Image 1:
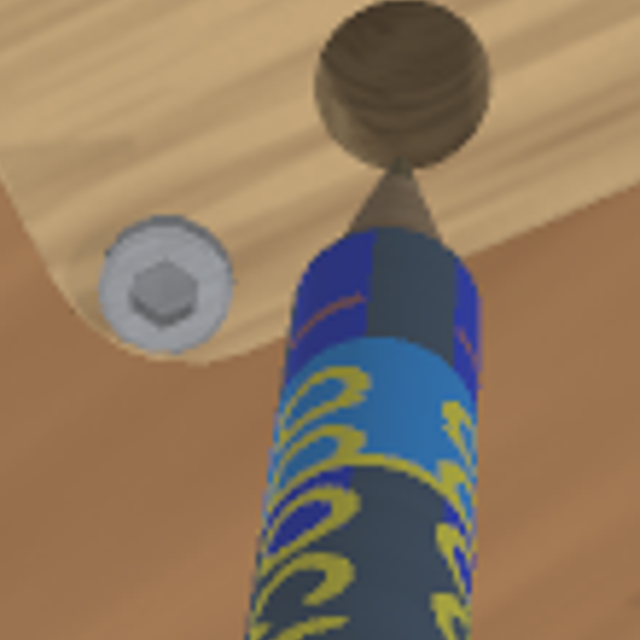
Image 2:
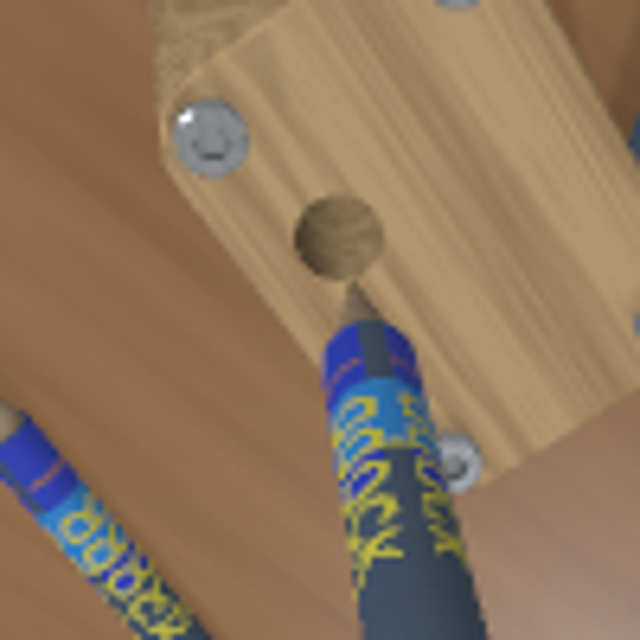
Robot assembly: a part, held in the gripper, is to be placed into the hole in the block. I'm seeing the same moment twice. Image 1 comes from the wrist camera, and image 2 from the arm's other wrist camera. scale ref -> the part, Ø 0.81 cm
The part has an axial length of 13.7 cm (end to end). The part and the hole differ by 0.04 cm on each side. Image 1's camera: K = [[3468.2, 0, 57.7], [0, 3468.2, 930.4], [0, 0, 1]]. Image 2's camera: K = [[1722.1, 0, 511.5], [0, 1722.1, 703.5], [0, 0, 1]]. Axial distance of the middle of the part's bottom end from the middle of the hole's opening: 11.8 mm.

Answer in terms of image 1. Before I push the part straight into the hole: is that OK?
Yes. It's lined up and straight, so push it straight in.
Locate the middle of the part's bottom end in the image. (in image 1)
(399, 166)
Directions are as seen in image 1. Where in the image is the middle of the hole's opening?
(402, 85)
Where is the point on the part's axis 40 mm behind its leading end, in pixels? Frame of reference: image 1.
(364, 565)
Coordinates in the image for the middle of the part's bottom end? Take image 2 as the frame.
(353, 286)
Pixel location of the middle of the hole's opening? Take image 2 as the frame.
(339, 238)
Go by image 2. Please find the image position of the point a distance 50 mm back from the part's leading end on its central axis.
(410, 565)
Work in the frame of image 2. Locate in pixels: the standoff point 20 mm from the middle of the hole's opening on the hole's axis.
(362, 323)
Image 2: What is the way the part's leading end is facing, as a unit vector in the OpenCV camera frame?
[-0.15, -0.58, 0.80]
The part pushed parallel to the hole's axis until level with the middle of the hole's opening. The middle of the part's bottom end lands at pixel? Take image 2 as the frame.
(339, 237)
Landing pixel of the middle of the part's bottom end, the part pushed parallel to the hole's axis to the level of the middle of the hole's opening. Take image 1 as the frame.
(402, 84)
